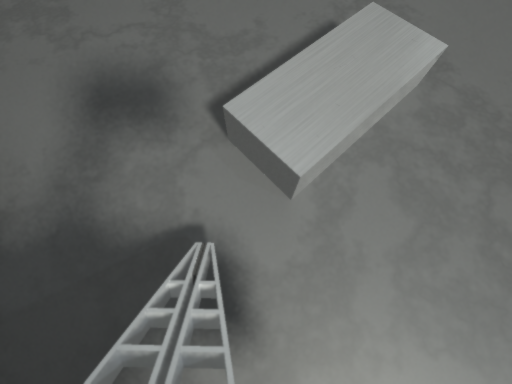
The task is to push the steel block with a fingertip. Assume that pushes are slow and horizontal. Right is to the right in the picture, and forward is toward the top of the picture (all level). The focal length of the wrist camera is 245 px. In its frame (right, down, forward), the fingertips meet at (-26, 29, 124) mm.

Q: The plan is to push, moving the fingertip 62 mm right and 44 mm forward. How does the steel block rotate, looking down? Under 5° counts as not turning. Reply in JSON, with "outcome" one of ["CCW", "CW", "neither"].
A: {"outcome": "CCW"}
